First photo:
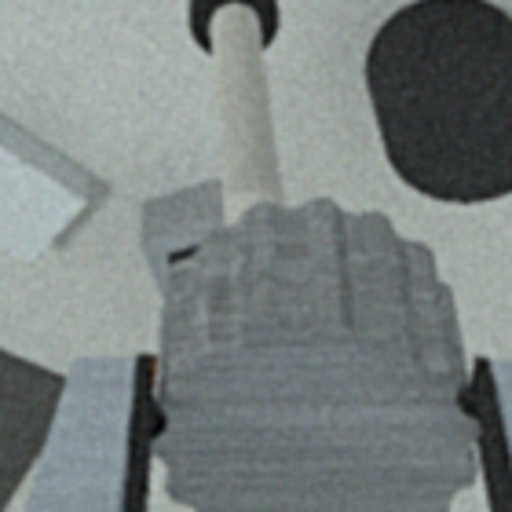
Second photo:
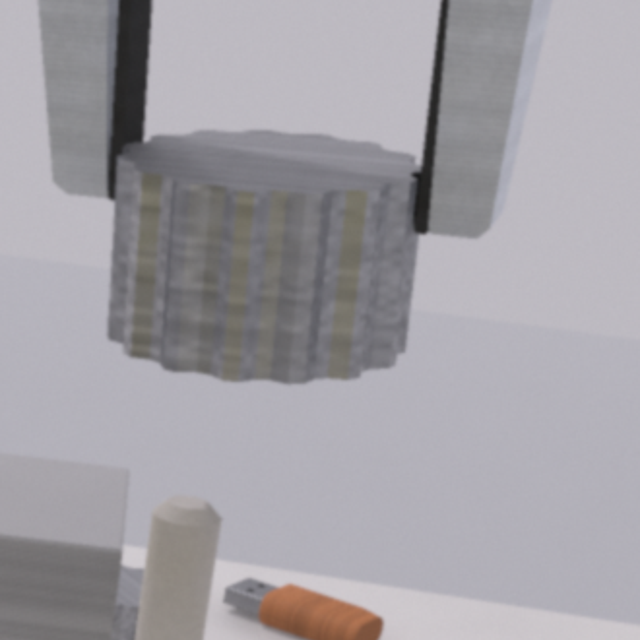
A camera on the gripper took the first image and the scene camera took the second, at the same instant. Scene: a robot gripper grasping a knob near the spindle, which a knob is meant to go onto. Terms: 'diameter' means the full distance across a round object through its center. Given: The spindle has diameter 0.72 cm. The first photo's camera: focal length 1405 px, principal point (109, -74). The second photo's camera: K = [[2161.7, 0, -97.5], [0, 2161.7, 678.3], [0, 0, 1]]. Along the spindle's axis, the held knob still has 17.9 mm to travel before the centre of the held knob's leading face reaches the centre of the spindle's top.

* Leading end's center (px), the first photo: (306, 315)
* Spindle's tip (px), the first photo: (255, 223)
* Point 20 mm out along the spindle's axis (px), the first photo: (267, 336)
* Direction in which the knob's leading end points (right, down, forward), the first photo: [0.08, -0.43, 0.90]
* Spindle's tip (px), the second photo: (188, 502)
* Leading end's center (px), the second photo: (254, 339)
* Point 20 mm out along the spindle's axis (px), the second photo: (216, 312)
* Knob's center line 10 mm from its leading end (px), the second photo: (263, 240)
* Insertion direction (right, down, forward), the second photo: [-0.09, 0.92, 0.39]
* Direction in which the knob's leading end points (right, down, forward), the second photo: [-0.02, 0.90, 0.43]
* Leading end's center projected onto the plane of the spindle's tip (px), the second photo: (228, 508)
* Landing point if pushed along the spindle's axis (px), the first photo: (291, 216)
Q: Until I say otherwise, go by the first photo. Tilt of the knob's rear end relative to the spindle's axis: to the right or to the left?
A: Left
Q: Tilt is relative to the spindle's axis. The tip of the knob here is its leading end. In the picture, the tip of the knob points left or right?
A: right
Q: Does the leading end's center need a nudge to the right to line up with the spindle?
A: No
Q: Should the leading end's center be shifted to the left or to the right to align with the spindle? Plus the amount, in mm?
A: 4.1 mm left
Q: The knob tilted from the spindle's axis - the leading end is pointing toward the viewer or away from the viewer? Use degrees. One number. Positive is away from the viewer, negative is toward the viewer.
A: -4
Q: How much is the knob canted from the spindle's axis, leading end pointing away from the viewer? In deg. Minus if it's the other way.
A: -4
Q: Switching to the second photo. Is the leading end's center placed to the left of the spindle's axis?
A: No
